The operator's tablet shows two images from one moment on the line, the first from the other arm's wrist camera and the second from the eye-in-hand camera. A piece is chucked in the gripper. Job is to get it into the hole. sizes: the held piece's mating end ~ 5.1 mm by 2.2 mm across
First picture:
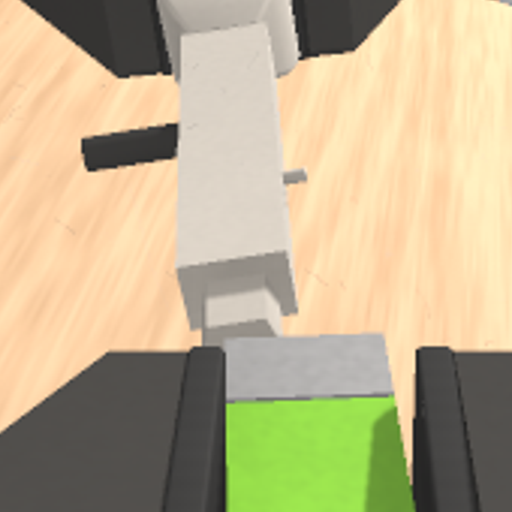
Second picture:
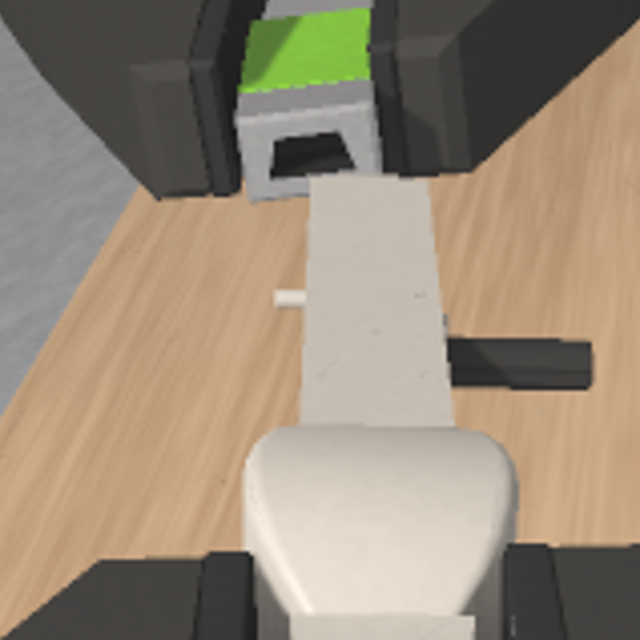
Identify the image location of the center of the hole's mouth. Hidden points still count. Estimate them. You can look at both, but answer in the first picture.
x=303, y=372
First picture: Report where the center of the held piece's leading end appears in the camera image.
x=239, y=336
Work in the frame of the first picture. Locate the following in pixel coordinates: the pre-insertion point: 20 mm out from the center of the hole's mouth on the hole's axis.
x=286, y=190
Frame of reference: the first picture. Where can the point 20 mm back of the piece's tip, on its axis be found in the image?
x=233, y=167
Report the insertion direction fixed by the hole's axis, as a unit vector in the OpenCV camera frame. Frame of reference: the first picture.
[0.07, 0.55, -0.84]
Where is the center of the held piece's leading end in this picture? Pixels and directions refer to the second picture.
x=367, y=189
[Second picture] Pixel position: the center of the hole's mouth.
x=310, y=155
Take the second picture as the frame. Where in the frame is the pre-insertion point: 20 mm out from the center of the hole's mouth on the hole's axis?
x=304, y=273
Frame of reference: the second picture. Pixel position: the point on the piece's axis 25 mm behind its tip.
x=372, y=358
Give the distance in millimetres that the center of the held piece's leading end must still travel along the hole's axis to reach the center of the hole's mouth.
5 mm
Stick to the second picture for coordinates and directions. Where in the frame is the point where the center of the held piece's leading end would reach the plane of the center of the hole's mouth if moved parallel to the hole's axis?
x=366, y=163
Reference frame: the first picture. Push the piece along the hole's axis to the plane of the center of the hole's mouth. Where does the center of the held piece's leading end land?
x=241, y=388
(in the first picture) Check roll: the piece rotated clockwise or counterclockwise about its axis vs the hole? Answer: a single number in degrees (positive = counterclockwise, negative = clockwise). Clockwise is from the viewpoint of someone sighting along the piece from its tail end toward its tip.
-9
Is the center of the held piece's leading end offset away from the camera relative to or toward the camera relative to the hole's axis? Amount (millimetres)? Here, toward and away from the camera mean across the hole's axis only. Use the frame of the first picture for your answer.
away, 1 mm
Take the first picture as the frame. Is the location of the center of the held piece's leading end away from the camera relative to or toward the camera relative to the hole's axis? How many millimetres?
away, 1 mm
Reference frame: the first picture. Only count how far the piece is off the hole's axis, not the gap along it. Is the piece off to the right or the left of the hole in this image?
The left
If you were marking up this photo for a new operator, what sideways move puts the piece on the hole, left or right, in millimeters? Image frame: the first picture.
Right, 4 mm
